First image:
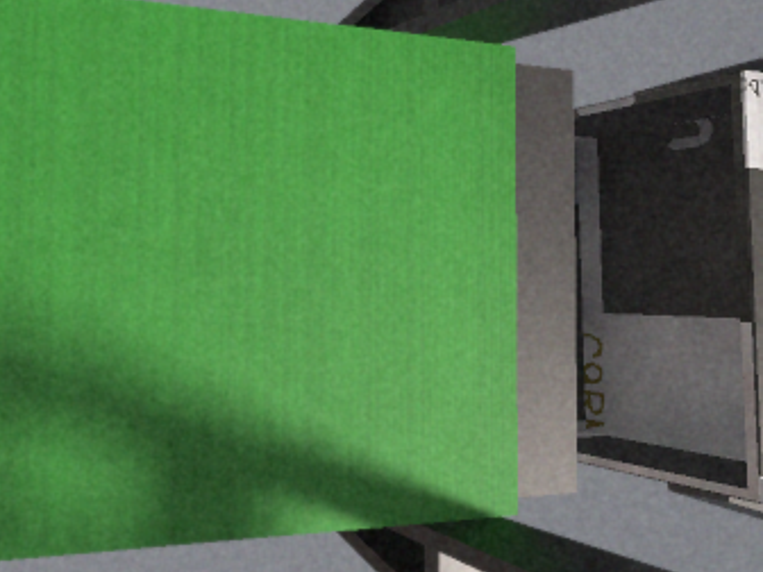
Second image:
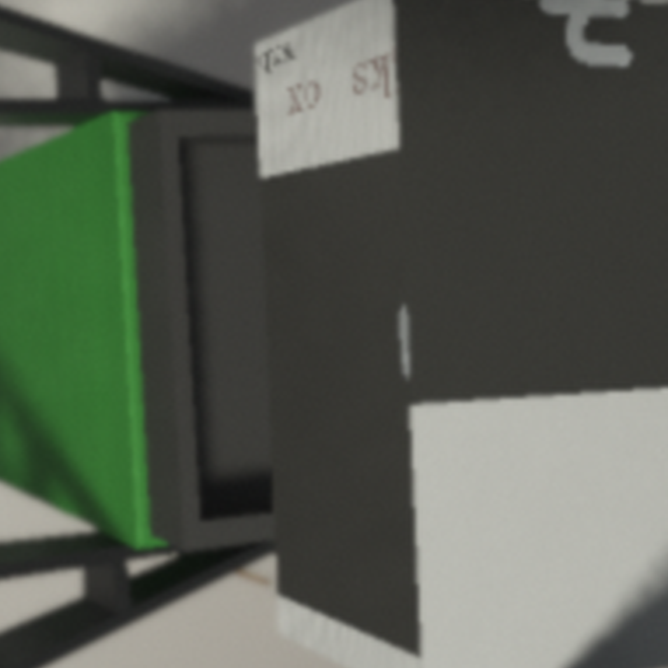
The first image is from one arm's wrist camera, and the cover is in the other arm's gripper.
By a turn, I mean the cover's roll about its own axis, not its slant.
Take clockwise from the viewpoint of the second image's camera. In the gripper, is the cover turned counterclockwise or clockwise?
Counterclockwise

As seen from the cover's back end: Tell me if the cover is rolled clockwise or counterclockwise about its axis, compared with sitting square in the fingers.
Counterclockwise

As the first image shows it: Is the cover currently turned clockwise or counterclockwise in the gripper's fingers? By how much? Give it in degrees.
3.1° clockwise

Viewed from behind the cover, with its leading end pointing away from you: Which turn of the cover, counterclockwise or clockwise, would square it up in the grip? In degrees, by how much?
3.1° clockwise
